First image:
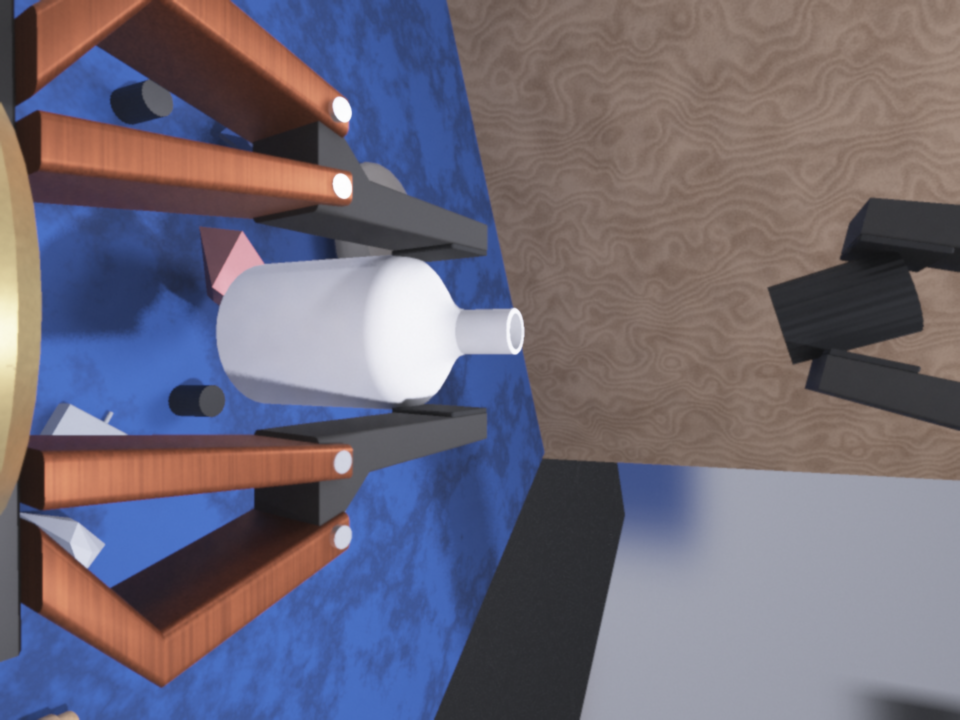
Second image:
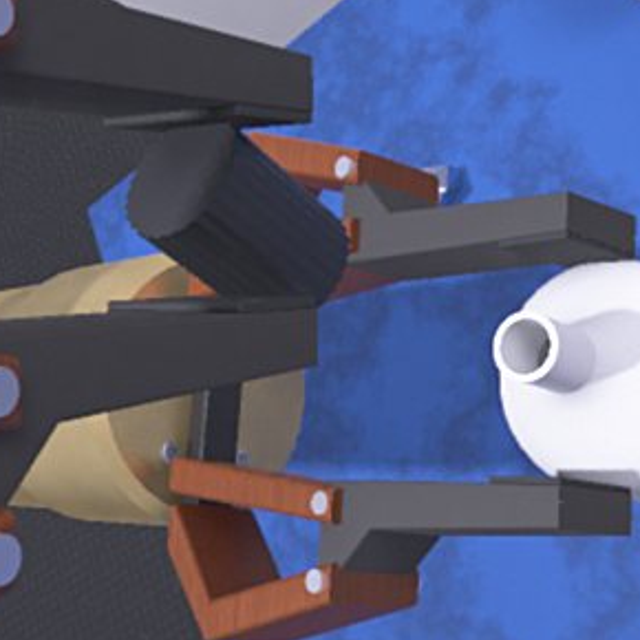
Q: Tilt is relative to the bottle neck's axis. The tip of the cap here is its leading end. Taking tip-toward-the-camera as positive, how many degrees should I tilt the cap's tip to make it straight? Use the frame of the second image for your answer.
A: -8 degrees

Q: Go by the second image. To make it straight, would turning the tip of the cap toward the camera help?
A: No

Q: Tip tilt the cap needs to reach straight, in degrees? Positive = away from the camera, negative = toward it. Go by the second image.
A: +8°

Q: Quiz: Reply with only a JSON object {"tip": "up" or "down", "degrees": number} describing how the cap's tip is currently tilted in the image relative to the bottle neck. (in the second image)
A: {"tip": "down", "degrees": 15}

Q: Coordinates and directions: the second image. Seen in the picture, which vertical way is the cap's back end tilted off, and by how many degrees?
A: Up, 15°

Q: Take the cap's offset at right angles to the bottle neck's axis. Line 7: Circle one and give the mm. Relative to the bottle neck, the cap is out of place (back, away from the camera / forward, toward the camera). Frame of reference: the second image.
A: Back, away from the camera, 1.5 mm

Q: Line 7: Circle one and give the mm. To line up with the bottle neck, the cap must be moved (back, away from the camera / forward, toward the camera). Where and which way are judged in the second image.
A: Forward, toward the camera, 1.5 mm

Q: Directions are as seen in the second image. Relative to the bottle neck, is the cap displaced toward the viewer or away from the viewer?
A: Away from the viewer
